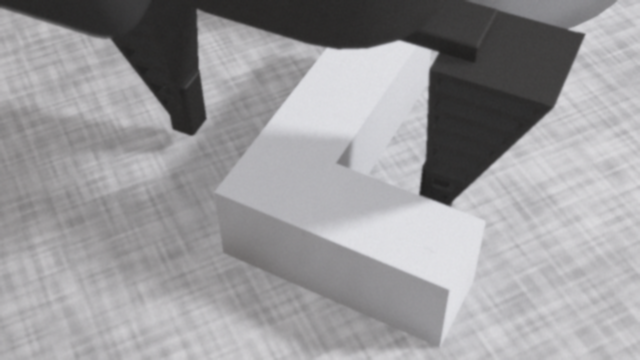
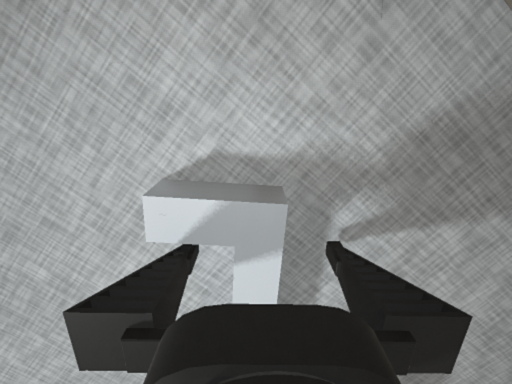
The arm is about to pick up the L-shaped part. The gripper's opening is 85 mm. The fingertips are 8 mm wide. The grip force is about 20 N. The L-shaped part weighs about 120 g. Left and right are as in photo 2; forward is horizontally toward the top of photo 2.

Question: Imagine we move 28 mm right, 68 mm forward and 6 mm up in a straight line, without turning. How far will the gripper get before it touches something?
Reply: About 9 mm
